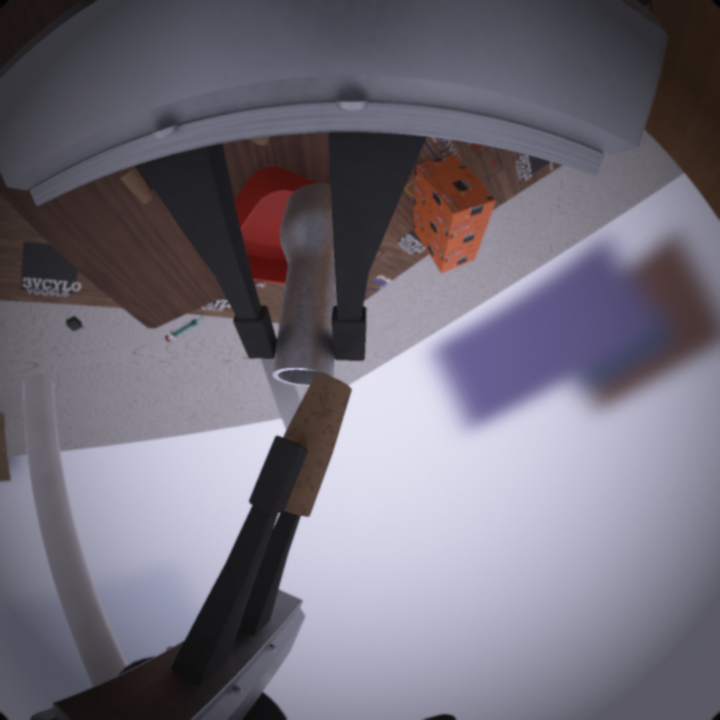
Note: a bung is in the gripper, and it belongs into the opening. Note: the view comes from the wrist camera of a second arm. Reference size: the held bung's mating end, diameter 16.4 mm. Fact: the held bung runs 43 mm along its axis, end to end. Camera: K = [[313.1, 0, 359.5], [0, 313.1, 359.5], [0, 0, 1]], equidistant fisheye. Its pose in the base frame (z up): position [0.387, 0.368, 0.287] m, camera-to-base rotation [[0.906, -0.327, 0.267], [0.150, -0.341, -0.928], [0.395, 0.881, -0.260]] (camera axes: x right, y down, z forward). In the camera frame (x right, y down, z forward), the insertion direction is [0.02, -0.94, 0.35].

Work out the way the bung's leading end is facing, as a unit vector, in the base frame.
[0.69, 0.01, -0.72]
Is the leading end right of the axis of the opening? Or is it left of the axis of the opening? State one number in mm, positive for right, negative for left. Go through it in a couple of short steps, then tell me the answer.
Leading end at x=333, y=383, opening at x=303, y=377
Gap along the axis ≈ 2.3 mm
Pushed straight in, it lands at x=333, y=376
Its miss has a component of 30.4 px right
Scale that way ≈ 2.98 px/mm
Offset = 30.4 / 2.98 = 10.2 mm
=> 10.2
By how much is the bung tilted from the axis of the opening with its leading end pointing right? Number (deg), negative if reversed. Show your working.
Leading end at x=333, y=383
20 mm back along its center line: x=310, y=439
If it were straight, that would be at x=330, y=444
The difference has a component of 20.7 px left
At about 3.19 px/mm, that's 20.7 / 3.19 = 6.5 mm
Its tail end leans asin(6.5 / 20) = 19° that way, so its leading end points right
=> 19
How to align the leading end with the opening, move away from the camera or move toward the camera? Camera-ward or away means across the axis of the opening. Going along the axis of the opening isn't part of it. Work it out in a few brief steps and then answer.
Leading end at x=333, y=383, opening at x=303, y=377
Gap along the axis ≈ 2.3 mm
Pushed straight in, it lands at x=333, y=376
Its miss has a component of 3.2 px toward the camera
Scale that way ≈ 0.86 px/mm
Offset = 3.2 / 0.86 = 3.7 mm
=> away
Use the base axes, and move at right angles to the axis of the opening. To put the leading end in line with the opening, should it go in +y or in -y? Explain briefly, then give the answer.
Move right ≈ -10.2 mm, along [0.91, 0.00, 0.42]
Move away from the camera ≈ 3.7 mm, along [0.00, -1.00, 0.00]
y: -10.2 × 0.0 + 3.7 × -1.0 = -3.7 mm
=> -y
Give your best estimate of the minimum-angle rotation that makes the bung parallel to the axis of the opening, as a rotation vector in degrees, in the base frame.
[-1, 19, 0]
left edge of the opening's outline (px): x=278, y=376
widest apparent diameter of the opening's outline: 50 px
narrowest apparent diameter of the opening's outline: 14 px
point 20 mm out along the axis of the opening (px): x=299, y=436
